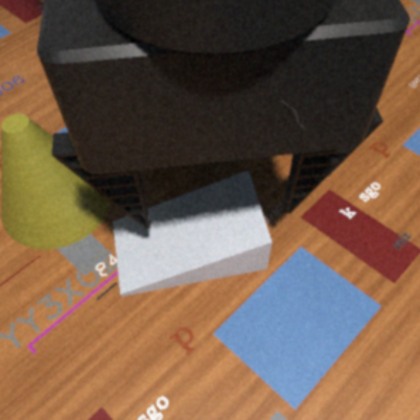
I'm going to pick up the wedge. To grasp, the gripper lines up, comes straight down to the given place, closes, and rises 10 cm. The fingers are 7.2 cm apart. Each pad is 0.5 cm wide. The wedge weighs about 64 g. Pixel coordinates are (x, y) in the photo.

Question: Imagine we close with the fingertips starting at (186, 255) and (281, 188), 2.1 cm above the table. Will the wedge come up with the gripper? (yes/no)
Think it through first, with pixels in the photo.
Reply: Way in: clear.
The fingers overlap it by 0.9 cm from their tips.
They meet a corner or a slope.
That's too steep for friction to hold.
Answer: no
